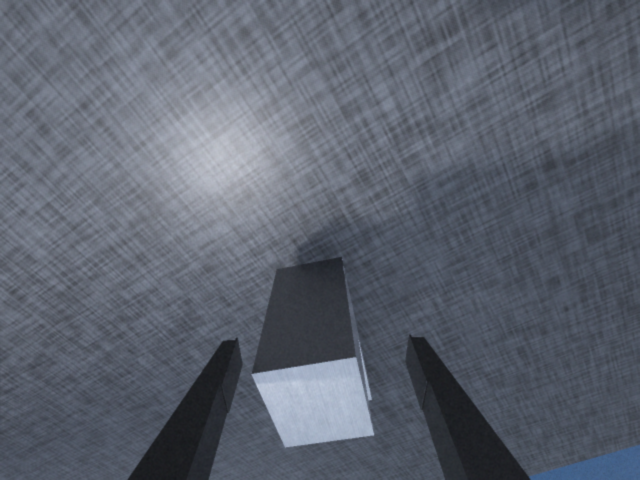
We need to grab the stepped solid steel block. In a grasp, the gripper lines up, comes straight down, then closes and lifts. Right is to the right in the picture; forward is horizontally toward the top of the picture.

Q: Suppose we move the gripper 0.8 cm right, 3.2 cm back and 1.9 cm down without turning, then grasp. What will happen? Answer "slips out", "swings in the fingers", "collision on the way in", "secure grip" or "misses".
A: secure grip

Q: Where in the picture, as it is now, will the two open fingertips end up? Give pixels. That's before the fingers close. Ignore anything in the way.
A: [273, 368] and [404, 365]

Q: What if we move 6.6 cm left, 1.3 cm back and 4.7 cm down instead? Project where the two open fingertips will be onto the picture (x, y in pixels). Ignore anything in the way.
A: [144, 303] and [262, 301]

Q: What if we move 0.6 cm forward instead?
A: [238, 340] and [408, 337]

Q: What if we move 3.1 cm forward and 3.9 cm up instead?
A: [185, 382] and [468, 378]

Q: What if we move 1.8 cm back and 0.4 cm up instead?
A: [243, 389] and [403, 387]
